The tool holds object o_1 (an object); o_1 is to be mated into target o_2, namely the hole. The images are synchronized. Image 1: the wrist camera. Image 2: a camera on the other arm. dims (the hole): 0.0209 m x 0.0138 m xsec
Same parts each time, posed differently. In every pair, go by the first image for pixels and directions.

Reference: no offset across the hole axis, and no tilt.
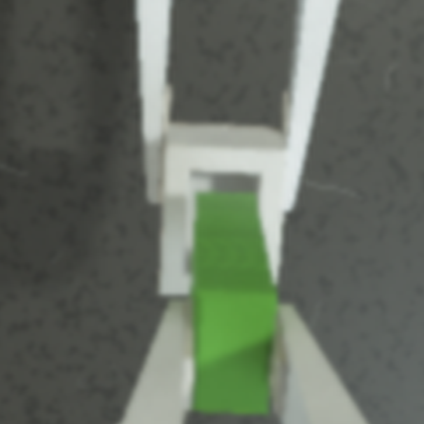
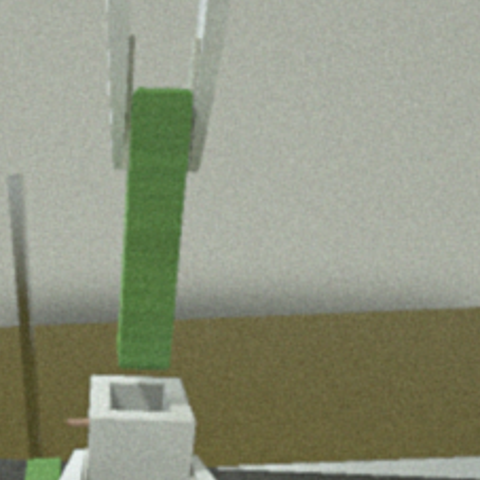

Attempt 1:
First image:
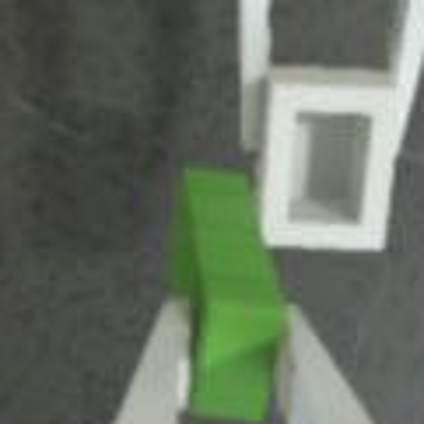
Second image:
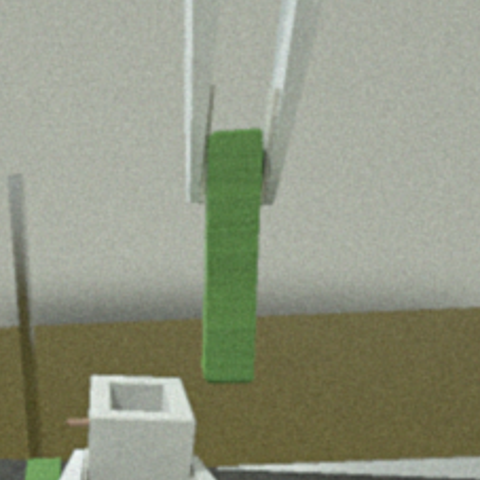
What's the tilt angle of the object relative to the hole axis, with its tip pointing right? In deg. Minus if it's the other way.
-2

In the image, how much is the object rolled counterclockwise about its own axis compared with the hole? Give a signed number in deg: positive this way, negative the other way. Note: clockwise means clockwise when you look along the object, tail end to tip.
-6

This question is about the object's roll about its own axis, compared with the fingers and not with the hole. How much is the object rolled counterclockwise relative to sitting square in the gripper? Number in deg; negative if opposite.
-7

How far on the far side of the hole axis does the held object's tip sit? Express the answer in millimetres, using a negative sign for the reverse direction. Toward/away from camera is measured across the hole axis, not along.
+2.0

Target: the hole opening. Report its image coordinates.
x=328, y=169

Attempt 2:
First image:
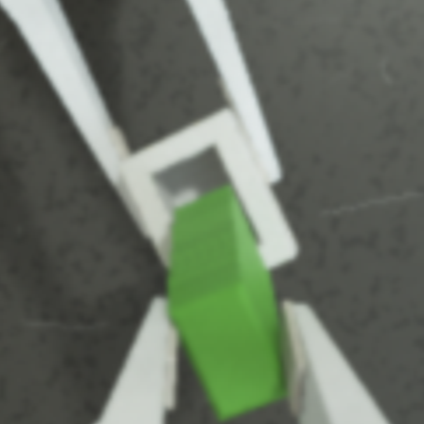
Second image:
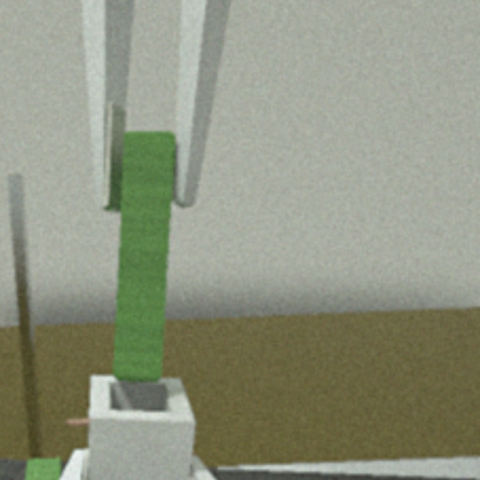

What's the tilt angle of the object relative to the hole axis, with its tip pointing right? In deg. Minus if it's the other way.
-6

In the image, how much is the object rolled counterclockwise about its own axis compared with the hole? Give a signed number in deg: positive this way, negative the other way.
-2

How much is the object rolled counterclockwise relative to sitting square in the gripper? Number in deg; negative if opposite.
+27

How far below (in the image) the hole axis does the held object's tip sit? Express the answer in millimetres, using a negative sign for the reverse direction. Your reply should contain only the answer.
+5.2

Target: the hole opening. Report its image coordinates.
x=204, y=209
